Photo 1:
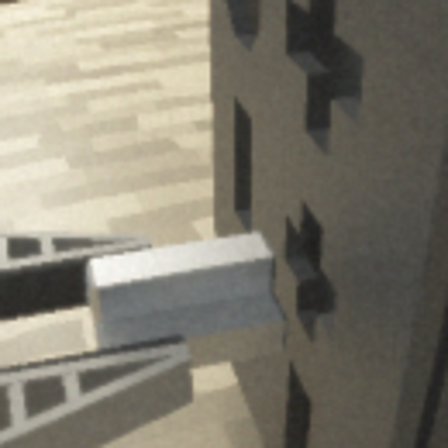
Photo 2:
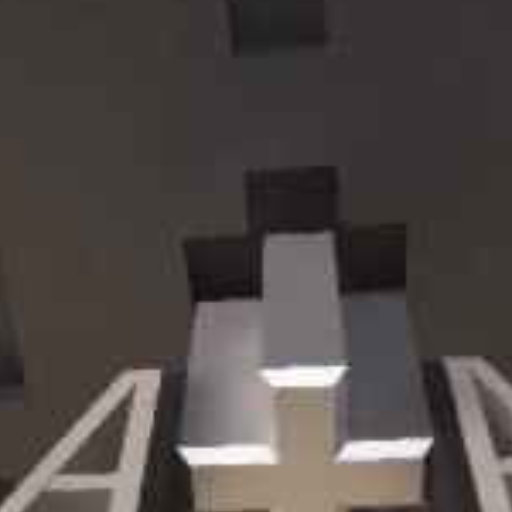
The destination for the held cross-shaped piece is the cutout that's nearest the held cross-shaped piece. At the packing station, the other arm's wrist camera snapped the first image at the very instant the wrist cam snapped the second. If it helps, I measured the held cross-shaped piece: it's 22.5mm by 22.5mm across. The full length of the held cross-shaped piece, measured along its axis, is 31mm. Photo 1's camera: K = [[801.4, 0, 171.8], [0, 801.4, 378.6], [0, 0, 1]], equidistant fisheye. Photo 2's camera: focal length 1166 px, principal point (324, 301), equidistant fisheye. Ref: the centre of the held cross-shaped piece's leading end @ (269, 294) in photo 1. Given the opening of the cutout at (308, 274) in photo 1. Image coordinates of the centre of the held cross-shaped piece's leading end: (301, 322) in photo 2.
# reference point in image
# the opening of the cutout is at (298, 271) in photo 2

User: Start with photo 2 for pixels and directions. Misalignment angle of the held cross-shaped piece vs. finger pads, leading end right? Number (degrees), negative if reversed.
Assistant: 0
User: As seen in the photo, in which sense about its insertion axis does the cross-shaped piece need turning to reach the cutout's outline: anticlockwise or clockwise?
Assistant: anticlockwise
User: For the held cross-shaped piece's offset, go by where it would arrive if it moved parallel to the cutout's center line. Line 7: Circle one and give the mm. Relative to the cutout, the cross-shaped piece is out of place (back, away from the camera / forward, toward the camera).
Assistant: Back, away from the camera, 3.0 mm
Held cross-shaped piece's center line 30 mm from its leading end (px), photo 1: (102, 323)
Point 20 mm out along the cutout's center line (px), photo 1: (199, 292)
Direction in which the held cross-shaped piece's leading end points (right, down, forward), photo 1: [0.98, -0.18, 0.12]
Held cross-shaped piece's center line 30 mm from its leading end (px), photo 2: (307, 475)
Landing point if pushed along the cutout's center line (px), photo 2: (300, 294)
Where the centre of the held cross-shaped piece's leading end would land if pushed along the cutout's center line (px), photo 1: (307, 287)
